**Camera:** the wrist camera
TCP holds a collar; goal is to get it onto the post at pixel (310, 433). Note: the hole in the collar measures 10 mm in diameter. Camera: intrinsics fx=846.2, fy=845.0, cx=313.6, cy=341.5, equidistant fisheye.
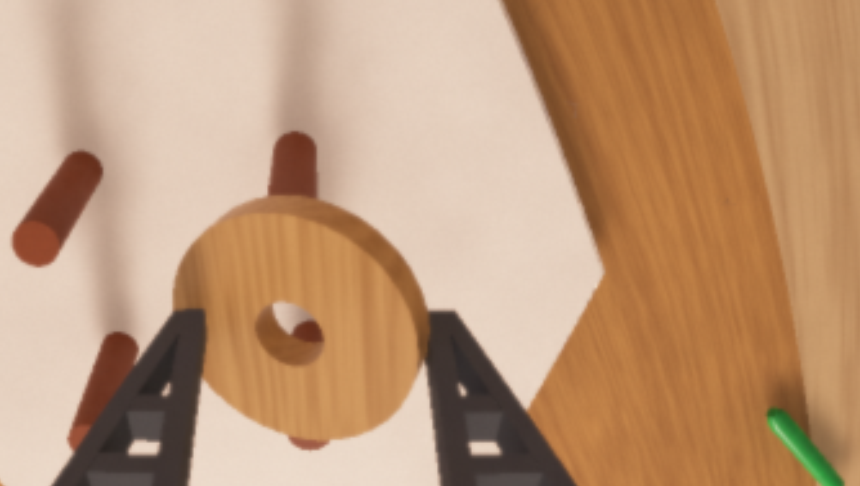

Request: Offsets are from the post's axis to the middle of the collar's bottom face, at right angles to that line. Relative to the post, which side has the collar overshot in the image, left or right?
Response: Left
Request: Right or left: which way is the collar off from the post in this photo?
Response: It's off to the left.
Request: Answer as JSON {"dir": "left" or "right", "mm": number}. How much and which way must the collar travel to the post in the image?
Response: {"dir": "right", "mm": 1}
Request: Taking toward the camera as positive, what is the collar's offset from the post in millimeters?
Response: 32 mm
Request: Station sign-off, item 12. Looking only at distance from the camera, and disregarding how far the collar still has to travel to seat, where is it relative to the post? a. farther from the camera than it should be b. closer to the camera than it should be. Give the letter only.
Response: b
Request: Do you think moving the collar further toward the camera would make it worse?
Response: Yes
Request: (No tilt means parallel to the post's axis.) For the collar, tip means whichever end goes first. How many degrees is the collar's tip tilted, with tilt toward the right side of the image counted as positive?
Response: 21°
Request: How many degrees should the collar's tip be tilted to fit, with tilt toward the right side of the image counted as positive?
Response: -21°
